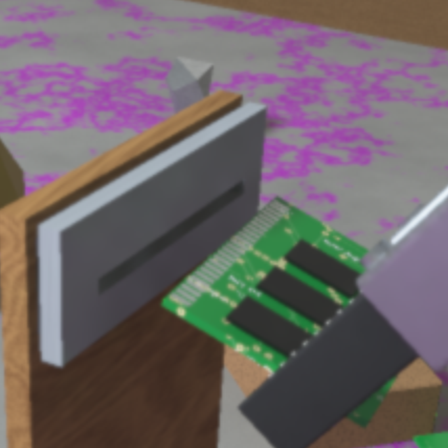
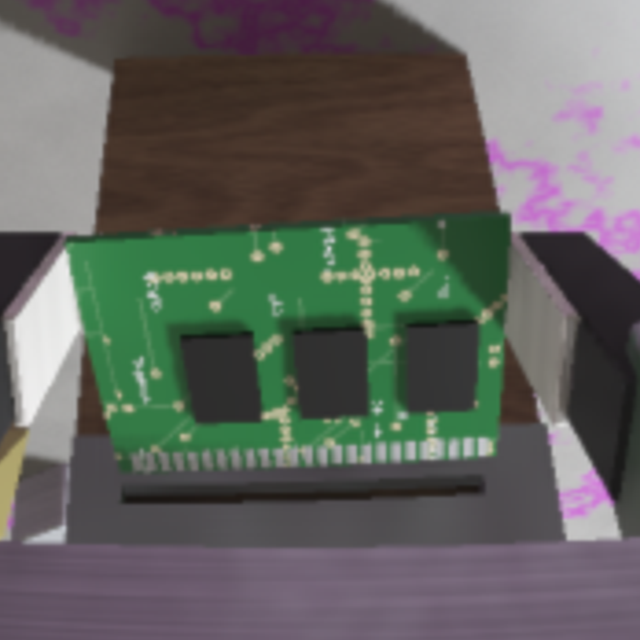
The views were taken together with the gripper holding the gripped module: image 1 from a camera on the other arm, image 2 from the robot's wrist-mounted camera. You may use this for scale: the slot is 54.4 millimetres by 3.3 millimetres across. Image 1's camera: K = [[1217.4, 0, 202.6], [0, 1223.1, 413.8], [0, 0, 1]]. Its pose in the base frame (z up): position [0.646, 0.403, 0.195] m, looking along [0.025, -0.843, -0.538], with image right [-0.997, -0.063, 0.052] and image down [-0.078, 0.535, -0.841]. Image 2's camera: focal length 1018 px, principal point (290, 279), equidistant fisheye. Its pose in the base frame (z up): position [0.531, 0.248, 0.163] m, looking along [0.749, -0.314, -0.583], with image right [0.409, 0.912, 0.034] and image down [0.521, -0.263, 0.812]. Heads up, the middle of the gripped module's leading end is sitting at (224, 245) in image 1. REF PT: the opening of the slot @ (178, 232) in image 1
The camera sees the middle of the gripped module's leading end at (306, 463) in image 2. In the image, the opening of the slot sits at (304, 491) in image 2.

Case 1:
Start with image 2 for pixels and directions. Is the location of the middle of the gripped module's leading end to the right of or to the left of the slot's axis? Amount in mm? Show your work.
Leading end at (306, 463), slot at (304, 491)
Gap along the axis ≈ 9.7 mm
Pushed straight in, it lands at (305, 491)
Its miss has a component of 1.1 px to the right
Scale that way ≈ 6.77 px/mm
Offset = 1.1 / 6.77 = 0.2 mm
Answer: Right, 0.2 mm
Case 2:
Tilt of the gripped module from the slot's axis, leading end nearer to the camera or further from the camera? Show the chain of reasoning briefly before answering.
If it were straight, the gripped module would be seen about 25° from end-on
It's seen about 45° from end-on
Its rear end leans 45 - 25 = 20° further from the camera, so its leading end points nearer to the camera
Answer: Nearer
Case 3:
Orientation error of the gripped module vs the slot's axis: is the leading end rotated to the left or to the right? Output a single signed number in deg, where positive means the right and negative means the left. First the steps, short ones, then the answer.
Leading end at (306, 463)
30 mm back along its center line: (290, 289)
If it were straight, that would be at (313, 350)
The difference has a component of 27.4 px to the left
At about 8.52 px/mm, that's 27.4 / 8.52 = 3.2 mm
Its rear end leans asin(3.2 / 30) = 6° that way, so its leading end points to the right
Answer: 6
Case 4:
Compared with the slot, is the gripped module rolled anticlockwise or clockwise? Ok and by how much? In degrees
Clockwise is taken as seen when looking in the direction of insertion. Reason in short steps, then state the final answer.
Across its leading end, its midline runs from (126, 469) to (490, 453)
Matched to the slot, that would run from (125, 474) to (489, 448)
So it's rolled about 2° clockwise
Answer: Clockwise, 2°
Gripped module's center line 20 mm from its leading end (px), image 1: (318, 301)
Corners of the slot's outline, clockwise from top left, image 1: (98, 278), (244, 178), (243, 193), (98, 296)
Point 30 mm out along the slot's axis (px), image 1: (326, 273)
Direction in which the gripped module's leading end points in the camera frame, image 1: [-0.84, -0.52, 0.12]
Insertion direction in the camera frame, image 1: [-0.88, -0.30, 0.38]
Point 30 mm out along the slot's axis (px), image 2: (309, 392)
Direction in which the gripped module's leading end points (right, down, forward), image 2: [0.08, 0.82, 0.57]
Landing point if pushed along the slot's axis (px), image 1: (177, 232)
